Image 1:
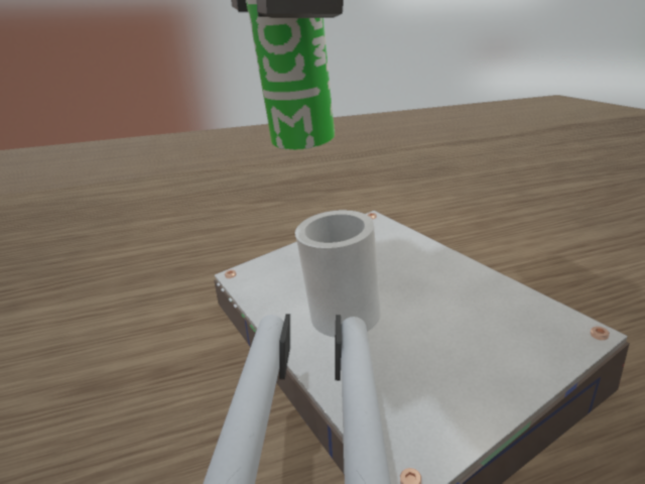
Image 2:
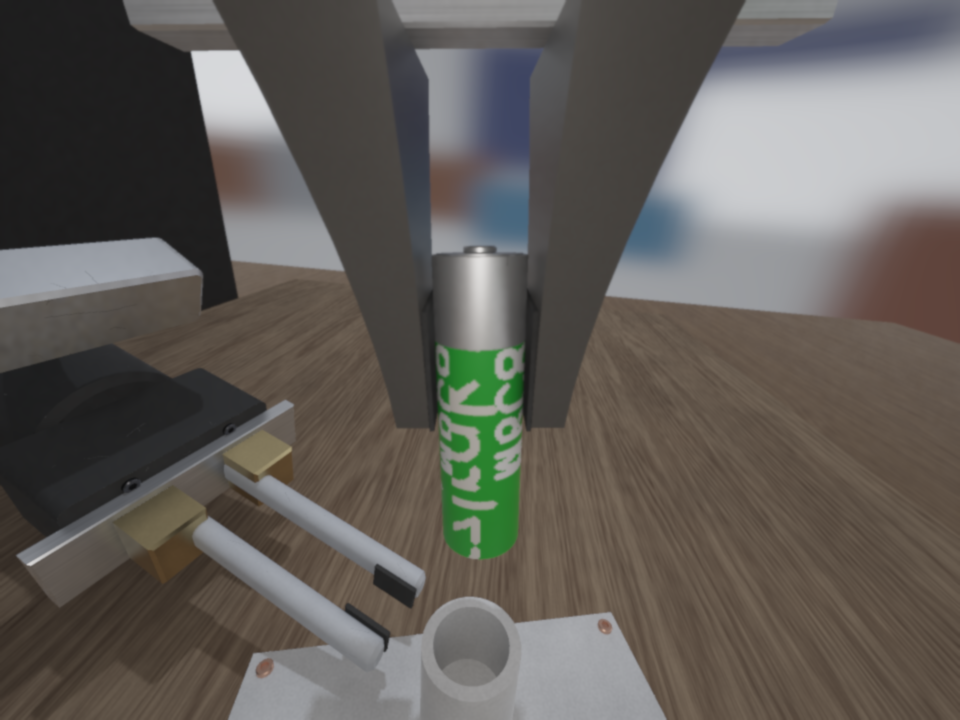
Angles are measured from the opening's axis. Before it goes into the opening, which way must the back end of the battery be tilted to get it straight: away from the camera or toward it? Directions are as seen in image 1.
The back end must be tilted 4° away from the camera.

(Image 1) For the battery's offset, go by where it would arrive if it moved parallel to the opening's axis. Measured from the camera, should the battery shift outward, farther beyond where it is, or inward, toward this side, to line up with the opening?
Outward

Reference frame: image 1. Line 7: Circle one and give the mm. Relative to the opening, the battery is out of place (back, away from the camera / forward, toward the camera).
Forward, toward the camera, 1.5 mm

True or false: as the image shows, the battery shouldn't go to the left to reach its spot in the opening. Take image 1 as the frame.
True
